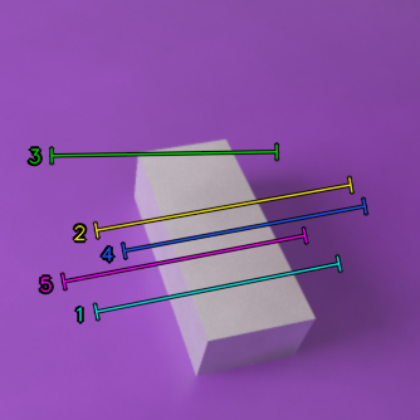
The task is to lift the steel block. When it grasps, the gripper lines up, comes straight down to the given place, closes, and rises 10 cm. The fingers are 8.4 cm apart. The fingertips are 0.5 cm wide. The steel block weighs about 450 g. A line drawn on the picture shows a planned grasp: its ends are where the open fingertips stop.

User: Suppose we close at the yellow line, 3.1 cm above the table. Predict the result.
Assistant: The fingers miss it, and close on air.
